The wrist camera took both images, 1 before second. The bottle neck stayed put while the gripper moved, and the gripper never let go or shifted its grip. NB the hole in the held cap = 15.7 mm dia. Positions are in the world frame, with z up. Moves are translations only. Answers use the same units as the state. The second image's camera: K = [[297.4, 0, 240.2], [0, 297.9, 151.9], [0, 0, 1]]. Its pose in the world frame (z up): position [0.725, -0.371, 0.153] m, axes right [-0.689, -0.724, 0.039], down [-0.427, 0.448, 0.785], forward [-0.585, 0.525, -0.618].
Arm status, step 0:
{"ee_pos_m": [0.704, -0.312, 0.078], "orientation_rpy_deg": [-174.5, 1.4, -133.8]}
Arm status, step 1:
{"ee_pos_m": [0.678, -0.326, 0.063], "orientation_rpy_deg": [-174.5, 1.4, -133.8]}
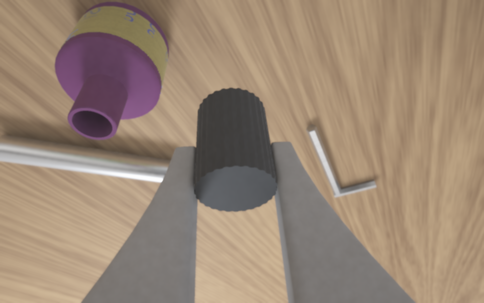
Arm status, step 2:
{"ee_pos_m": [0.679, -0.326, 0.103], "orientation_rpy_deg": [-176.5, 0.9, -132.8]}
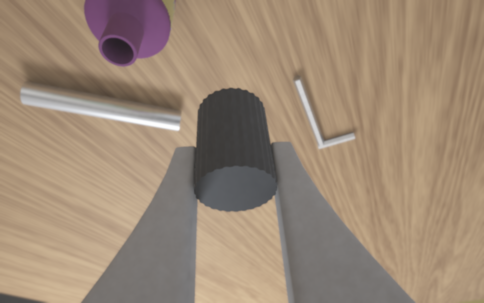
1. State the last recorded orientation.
[-176.5, 0.9, -132.8]
